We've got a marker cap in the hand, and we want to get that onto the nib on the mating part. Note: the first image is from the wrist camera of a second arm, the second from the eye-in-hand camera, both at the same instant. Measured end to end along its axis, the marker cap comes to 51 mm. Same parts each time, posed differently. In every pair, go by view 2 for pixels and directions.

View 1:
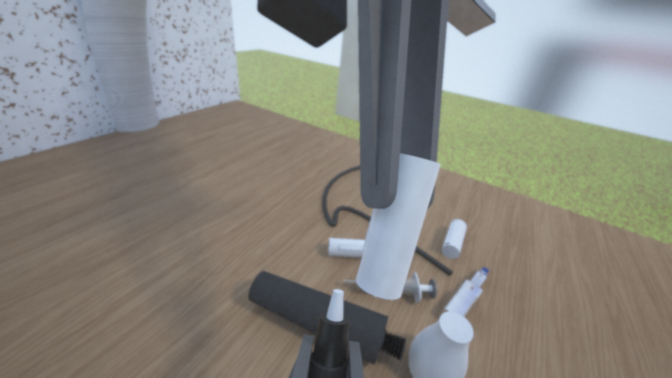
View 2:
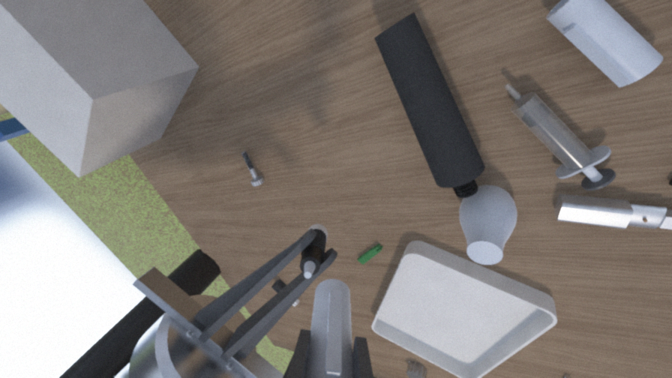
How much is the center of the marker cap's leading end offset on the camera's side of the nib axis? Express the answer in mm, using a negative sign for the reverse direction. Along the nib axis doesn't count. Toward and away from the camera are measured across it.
-6.4
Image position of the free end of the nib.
(307, 275)
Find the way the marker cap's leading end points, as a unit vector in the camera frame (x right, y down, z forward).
[0.02, -0.36, 0.93]

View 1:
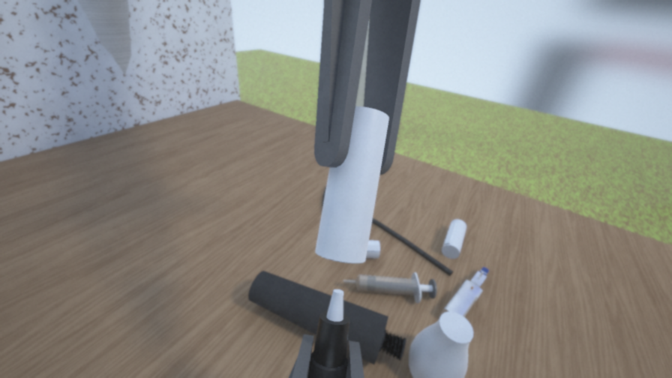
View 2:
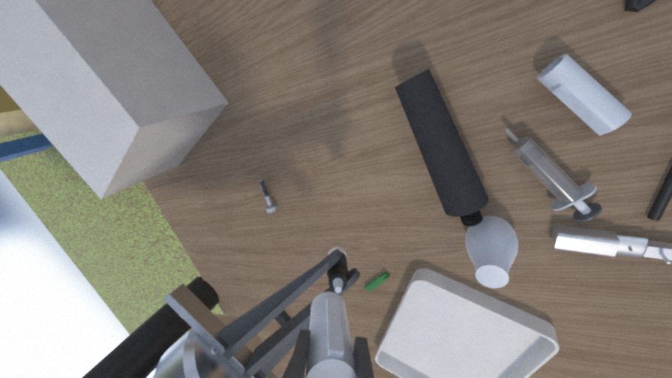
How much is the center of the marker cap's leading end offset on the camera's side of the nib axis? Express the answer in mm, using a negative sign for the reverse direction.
-3.2
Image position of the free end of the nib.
(338, 289)
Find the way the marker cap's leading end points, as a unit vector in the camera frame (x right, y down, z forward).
[-0.05, -0.09, 0.99]

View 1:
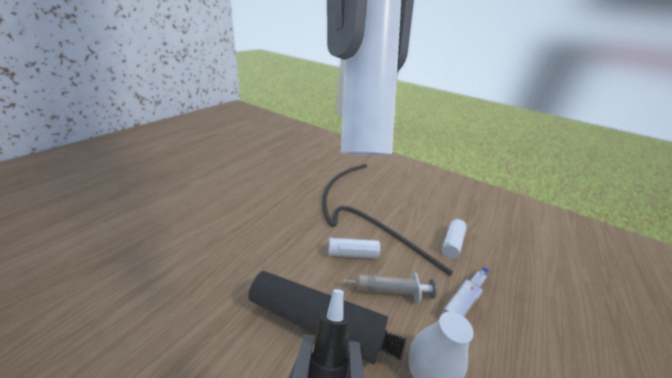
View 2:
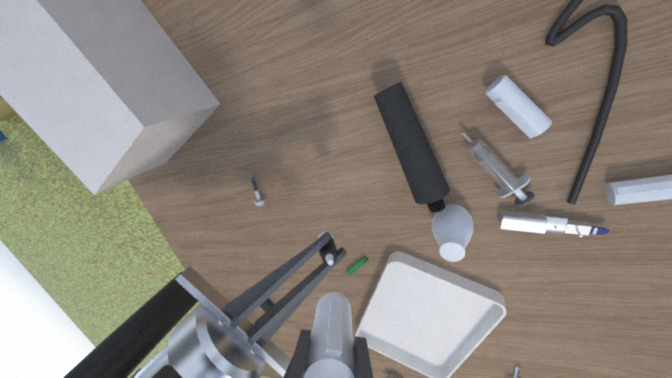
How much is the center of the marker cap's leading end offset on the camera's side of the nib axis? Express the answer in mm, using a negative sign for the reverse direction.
-5.7
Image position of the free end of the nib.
(330, 262)
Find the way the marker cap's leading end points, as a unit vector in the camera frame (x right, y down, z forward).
[0.02, -0.08, 1.00]
